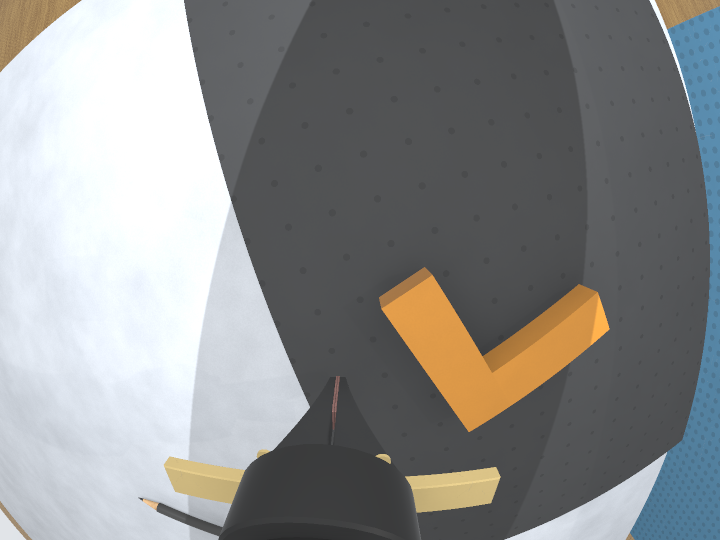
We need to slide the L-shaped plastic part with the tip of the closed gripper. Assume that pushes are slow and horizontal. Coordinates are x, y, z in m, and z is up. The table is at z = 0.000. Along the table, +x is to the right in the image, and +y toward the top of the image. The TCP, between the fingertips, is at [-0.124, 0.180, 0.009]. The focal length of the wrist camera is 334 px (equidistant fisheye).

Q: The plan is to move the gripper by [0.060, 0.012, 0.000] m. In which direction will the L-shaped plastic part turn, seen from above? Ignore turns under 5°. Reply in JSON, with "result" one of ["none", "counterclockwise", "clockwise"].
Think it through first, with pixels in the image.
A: The push goes from [338, 384] to [455, 361].
In the image, it goes mostly right.
The center of mass is at [497, 351].
The push's line passes through the center of mass.
Pushing right, through the center of mass, slides it with almost no turn.
Answer: {"result": "none"}

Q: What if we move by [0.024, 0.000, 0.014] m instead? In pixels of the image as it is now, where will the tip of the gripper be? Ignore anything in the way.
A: [387, 399]
